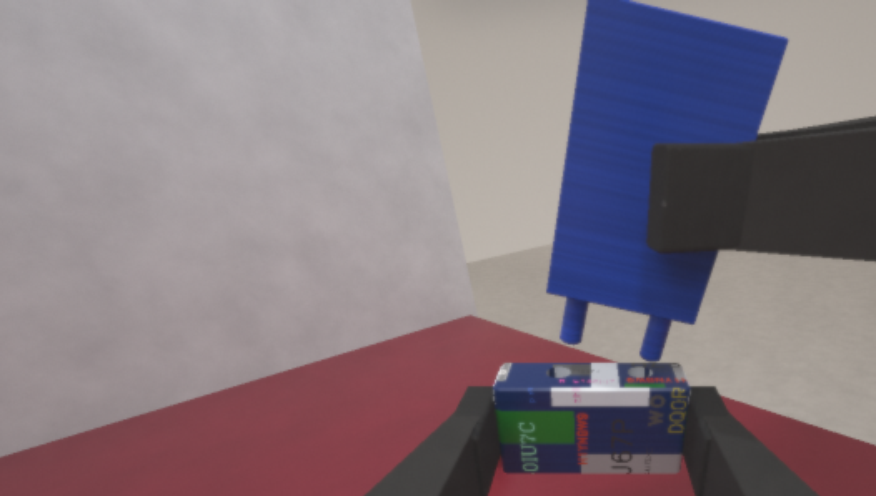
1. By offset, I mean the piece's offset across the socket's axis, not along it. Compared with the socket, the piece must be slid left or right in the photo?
Left
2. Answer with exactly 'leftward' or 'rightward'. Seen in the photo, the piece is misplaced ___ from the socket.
rightward
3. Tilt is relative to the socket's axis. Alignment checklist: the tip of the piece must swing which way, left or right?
right
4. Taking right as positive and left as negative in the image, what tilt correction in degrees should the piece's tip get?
11°
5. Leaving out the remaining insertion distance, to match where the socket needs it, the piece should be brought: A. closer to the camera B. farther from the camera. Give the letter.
A
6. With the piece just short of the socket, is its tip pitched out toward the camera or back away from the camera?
Back away from the camera
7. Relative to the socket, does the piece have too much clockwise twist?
Yes.
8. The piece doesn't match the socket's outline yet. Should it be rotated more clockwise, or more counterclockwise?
It should be rotated more counterclockwise.
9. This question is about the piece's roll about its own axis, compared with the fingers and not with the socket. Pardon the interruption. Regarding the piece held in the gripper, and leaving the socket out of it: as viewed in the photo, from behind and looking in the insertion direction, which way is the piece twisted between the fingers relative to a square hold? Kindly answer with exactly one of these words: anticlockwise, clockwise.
clockwise
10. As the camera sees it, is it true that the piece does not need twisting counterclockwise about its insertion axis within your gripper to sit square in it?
No
